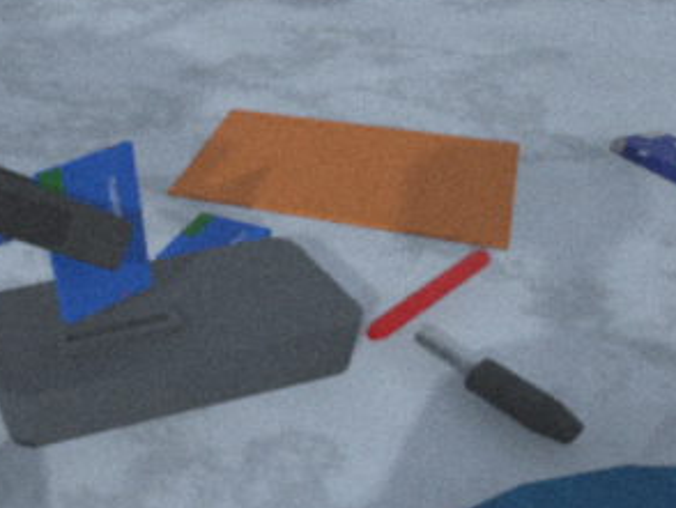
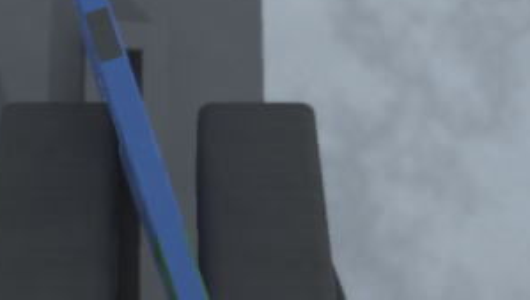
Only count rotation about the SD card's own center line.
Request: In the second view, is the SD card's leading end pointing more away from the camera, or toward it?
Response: Away
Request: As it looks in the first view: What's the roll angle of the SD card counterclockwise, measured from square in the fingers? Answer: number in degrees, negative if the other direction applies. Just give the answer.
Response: 19
